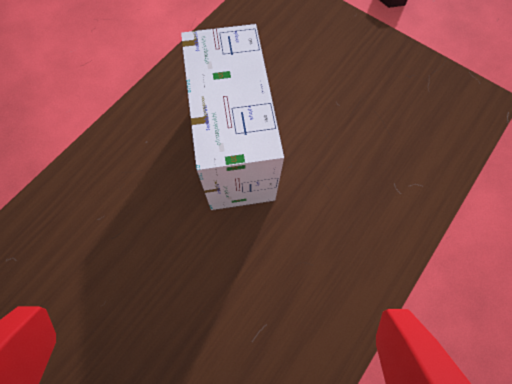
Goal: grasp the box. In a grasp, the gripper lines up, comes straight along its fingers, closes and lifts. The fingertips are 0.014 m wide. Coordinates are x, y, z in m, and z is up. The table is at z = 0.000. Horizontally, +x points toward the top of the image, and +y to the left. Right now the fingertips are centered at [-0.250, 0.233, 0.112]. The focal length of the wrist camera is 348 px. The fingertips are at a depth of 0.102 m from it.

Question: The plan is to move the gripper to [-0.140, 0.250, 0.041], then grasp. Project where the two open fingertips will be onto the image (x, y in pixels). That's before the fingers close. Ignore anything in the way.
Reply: [123, 123] and [286, 126]

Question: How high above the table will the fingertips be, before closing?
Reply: 0.041 m

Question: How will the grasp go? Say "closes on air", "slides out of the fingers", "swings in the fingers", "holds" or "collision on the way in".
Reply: holds

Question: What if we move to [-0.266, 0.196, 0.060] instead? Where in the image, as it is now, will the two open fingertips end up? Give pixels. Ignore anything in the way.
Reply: [198, 363] and [428, 364]

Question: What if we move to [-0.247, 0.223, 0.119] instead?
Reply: [73, 313] and [422, 316]
